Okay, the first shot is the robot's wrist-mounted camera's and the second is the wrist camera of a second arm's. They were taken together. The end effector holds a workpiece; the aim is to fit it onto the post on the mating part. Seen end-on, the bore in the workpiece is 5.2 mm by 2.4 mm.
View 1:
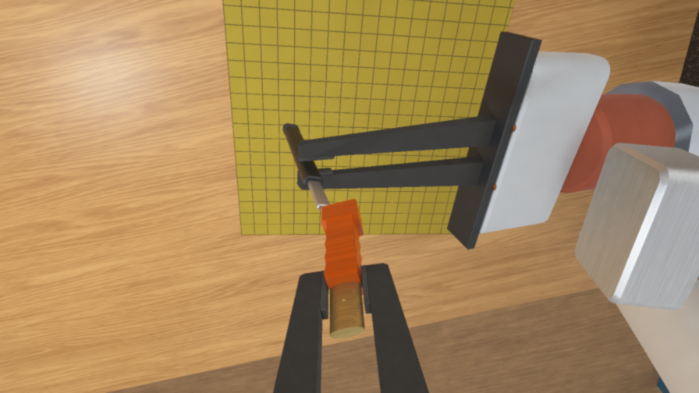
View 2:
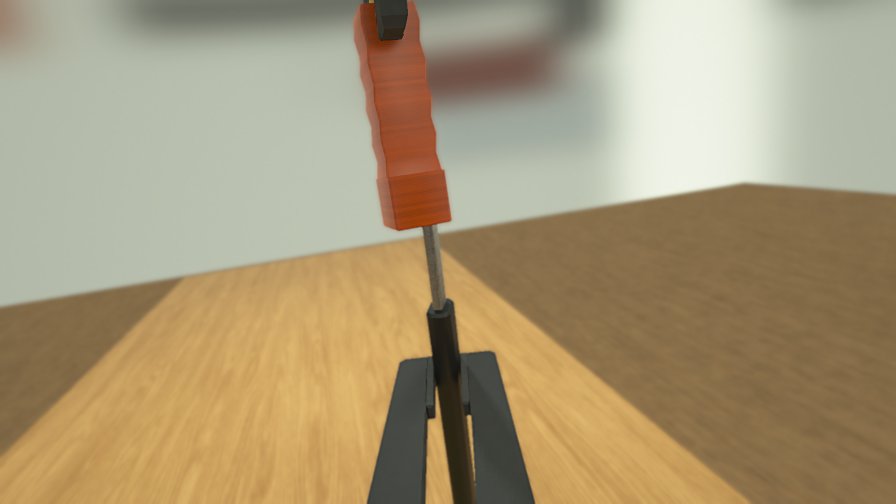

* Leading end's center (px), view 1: (341, 213)
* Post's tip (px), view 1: (324, 207)
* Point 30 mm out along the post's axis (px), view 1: (345, 258)
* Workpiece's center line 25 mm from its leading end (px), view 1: (343, 257)
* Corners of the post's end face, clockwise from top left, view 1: (318, 204), (331, 205), (329, 210), (316, 209)
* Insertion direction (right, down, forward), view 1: [-0.27, -0.49, 0.83]
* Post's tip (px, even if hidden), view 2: (429, 220)
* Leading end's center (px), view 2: (416, 224)
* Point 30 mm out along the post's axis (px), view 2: (408, 61)
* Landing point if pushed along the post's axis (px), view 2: (417, 232)
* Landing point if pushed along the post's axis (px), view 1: (340, 210)

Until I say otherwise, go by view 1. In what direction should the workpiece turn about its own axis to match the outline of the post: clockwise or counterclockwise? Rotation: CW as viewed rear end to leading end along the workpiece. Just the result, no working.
Clockwise

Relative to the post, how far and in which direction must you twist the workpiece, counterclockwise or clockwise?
Twist it 30° clockwise.

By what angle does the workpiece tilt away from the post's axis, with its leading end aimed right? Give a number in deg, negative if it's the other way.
13

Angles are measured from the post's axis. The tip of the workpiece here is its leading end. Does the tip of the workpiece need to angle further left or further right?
Further left

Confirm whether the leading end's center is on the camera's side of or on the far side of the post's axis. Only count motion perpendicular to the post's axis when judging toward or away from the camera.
Far side

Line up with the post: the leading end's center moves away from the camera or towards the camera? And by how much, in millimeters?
4.5 mm towards

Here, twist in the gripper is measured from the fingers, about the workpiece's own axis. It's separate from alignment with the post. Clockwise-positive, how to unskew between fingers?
+7°

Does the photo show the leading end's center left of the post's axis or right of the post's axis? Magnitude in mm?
5.1 mm right

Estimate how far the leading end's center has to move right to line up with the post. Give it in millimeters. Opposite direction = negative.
-5.1

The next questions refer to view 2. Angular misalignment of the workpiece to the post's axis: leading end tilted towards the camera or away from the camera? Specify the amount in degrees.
13° towards
